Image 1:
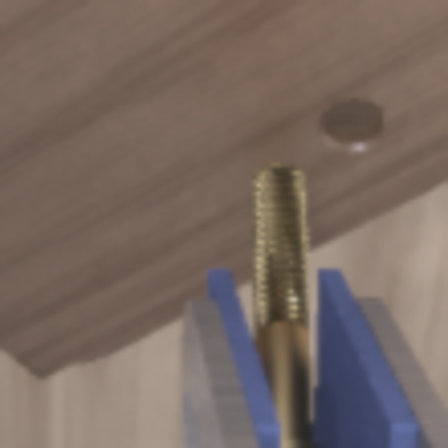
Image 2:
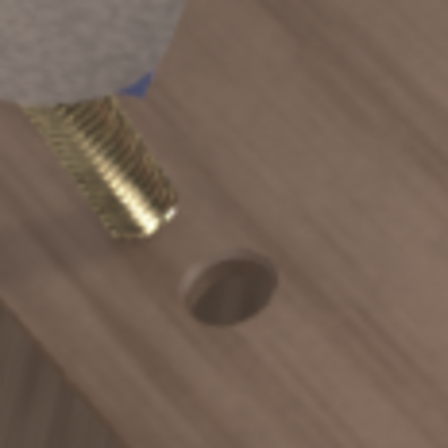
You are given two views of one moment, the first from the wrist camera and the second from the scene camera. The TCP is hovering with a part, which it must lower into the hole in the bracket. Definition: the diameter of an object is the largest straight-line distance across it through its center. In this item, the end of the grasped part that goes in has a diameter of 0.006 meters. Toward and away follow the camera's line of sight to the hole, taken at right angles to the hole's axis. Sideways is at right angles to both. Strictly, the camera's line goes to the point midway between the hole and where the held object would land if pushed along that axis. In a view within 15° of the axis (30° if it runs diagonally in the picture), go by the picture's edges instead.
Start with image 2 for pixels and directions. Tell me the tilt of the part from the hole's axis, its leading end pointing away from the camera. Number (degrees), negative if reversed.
-5
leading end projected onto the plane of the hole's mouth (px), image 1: (278, 174)

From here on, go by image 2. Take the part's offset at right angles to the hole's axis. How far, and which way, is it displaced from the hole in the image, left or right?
3.8 mm left

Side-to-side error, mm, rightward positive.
-3.8 mm
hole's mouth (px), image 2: (227, 287)
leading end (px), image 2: (143, 211)
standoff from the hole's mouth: 0.6 mm
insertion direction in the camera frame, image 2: [0.06, 0.70, 0.71]
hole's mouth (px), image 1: (353, 125)
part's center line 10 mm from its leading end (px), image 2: (87, 130)
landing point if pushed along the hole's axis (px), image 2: (145, 217)

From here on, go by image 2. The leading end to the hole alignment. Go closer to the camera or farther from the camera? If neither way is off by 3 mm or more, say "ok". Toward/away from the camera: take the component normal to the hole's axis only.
closer

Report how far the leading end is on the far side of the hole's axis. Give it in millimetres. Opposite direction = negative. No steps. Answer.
+10.0
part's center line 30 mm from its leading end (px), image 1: (283, 421)
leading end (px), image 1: (278, 178)
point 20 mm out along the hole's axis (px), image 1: (368, 259)

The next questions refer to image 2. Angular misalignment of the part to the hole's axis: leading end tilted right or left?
right

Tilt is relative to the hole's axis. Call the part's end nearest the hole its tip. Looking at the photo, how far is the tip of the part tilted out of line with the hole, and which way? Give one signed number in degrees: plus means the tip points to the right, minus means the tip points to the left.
9°
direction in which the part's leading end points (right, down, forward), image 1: [0.06, -0.74, 0.67]
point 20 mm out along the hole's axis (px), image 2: (162, 118)
